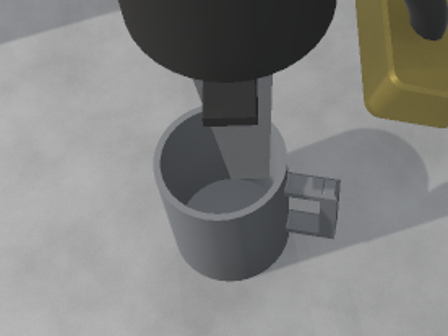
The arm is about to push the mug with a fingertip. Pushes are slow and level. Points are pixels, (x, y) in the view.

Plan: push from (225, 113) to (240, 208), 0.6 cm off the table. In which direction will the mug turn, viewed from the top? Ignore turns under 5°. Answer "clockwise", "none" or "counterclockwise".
none
